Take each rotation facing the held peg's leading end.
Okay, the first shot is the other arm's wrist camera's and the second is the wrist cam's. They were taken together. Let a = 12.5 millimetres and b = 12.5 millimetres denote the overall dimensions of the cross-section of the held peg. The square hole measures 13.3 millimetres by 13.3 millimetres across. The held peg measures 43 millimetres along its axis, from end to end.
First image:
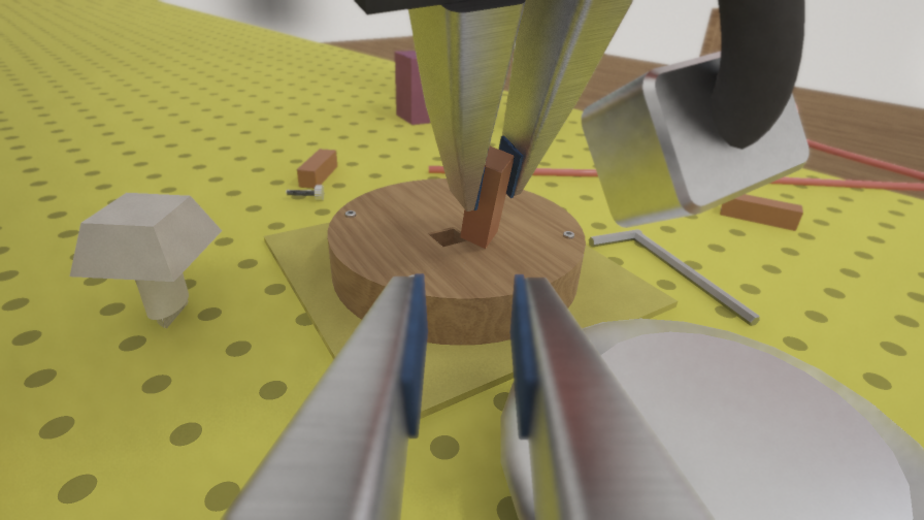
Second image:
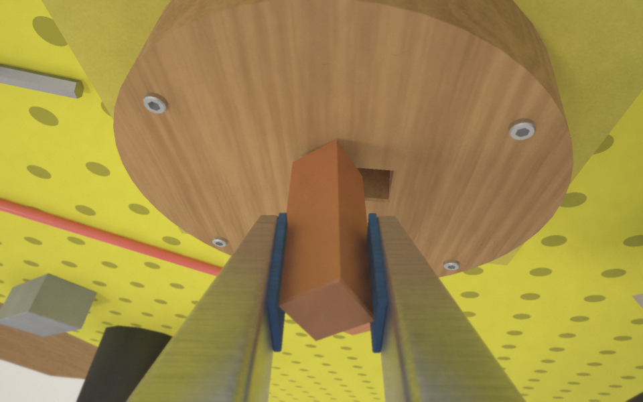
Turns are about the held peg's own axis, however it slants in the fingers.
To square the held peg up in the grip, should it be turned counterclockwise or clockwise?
counterclockwise
